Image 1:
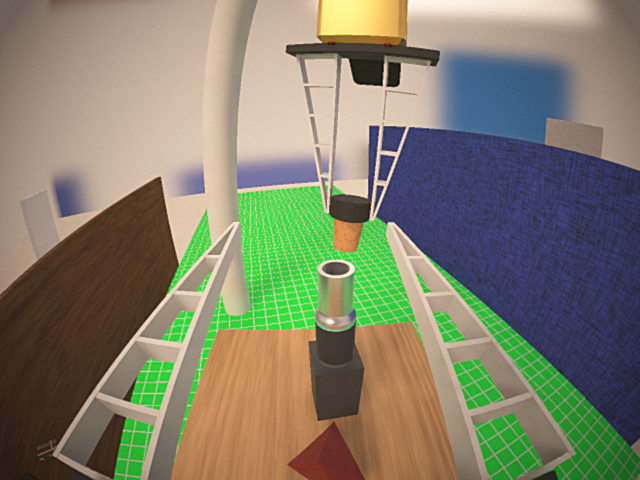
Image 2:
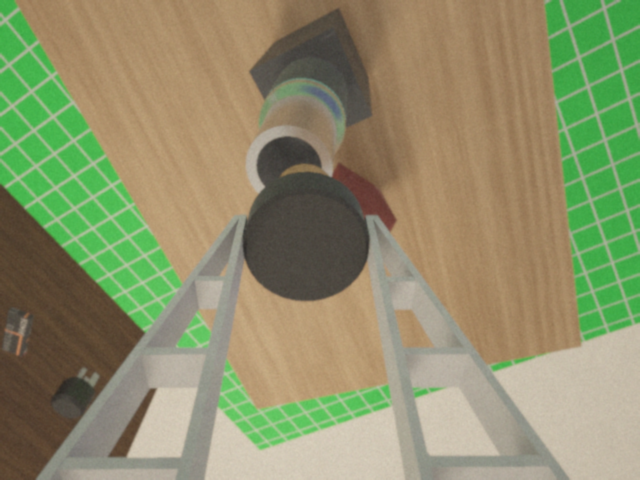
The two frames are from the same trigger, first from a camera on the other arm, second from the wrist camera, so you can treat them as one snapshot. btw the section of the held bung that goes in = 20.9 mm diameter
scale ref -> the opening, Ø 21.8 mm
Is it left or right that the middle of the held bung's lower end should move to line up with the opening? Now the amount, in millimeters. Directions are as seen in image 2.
Left, 7 mm
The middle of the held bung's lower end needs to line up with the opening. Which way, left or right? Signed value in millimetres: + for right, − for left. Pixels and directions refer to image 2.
-7
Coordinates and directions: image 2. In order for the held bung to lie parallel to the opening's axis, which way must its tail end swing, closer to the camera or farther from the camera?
Farther
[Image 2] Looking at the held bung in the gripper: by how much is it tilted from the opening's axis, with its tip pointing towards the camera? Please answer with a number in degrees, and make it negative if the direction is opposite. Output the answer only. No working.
-6
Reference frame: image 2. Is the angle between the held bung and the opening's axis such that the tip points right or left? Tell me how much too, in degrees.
Left, 4 deg
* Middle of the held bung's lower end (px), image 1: (345, 247)
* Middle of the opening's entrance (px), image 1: (336, 268)
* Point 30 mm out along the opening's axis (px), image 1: (336, 232)
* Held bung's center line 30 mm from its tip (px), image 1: (350, 207)
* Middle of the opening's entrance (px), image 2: (289, 168)
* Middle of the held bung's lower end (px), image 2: (304, 193)
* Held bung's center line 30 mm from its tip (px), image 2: (306, 237)
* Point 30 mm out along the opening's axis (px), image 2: (276, 209)
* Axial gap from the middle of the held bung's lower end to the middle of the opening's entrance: 19 mm
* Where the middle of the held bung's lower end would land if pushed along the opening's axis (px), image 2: (309, 168)
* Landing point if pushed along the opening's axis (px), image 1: (344, 269)
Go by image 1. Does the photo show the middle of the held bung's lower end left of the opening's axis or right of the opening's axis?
Right
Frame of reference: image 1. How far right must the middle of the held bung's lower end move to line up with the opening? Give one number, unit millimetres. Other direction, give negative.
-7
